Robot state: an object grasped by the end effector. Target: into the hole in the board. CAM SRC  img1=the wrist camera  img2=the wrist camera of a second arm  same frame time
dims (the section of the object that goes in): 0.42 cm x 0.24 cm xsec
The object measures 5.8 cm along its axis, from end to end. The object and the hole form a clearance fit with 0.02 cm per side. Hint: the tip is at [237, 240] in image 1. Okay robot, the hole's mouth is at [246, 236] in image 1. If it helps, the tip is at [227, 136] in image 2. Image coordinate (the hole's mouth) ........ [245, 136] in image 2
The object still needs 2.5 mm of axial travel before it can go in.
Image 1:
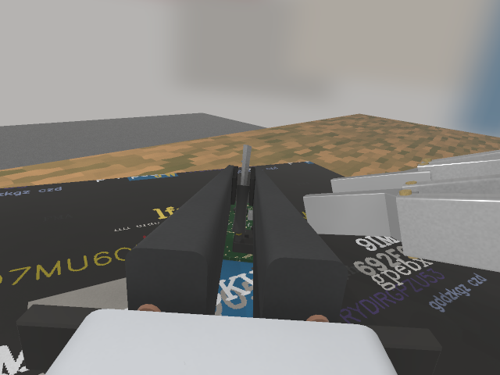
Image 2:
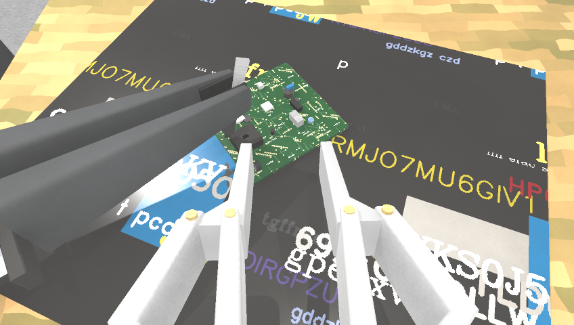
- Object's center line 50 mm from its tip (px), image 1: [246, 158]
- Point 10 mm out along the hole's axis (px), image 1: [248, 222]
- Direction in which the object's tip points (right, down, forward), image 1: [-0.10, 0.99, 0.03]
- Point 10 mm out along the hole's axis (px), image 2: [244, 127]
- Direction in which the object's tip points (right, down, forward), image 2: [-0.27, 0.66, 0.70]
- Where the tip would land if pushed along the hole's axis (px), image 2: [227, 138]
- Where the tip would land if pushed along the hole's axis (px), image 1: [237, 244]

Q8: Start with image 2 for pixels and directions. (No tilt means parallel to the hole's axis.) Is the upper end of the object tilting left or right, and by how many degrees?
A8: Right, 18 degrees

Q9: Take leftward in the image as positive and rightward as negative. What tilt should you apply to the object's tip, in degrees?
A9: -18°

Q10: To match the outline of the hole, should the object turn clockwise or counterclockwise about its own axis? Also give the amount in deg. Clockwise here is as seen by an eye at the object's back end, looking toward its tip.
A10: Can't tell exactly from this view: probably between 14° counterclockwise and 52° counterclockwise. I'd look again from closer, or from another side.

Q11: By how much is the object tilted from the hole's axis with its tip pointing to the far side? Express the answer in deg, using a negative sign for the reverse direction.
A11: -7

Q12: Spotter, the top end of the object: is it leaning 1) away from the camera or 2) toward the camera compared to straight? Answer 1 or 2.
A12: 1

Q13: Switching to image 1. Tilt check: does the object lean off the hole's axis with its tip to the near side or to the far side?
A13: Near side
